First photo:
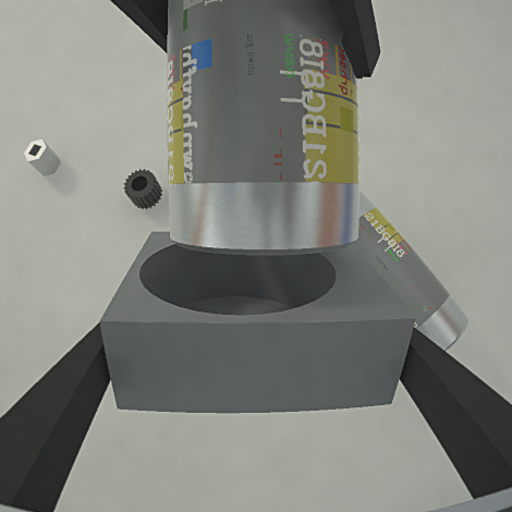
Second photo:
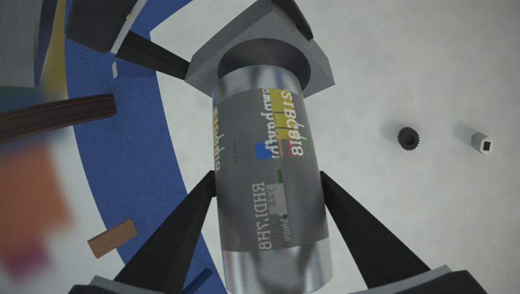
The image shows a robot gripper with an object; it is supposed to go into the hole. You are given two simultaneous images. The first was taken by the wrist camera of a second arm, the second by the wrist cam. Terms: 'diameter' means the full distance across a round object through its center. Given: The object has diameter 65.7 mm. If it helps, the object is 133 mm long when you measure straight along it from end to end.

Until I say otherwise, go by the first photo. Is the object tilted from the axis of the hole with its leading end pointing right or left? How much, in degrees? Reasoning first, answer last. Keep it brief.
Leading end at [264, 239]
50 mm back along its center line: [262, 97]
If it were straight, that would be at [267, 94]
The difference has a component of 4.0 px left
At about 2.97 px/mm, that's 4.0 / 2.97 = 1.3 mm
Its rear end leans asin(1.3 / 50) = 1° that way, so its leading end points right
=> right, 1 deg
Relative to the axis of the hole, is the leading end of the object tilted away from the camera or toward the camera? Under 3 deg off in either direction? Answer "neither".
toward
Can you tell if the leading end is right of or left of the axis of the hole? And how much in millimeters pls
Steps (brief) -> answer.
Leading end at [264, 239], hole at [237, 266]
Gap along the axis ≈ 9.4 mm
Pushed straight in, it lands at [263, 264]
Its miss has a component of 25.4 px right
Scale that way ≈ 2.79 px/mm
Offset = 25.4 / 2.79 = 9.1 mm
=> right, 9.1 mm
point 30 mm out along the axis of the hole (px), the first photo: [238, 182]
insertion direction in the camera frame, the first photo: [0.00, 0.93, 0.37]
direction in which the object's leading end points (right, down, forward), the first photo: [0.02, 0.98, 0.19]
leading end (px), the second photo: [256, 91]
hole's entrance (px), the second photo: [264, 76]
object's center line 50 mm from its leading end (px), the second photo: [264, 155]
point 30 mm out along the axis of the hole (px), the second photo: [263, 107]
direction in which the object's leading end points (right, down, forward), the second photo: [-0.11, -0.93, 0.34]
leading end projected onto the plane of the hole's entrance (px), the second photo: [256, 82]
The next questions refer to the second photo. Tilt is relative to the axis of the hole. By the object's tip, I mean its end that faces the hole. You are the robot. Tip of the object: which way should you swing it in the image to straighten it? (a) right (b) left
a
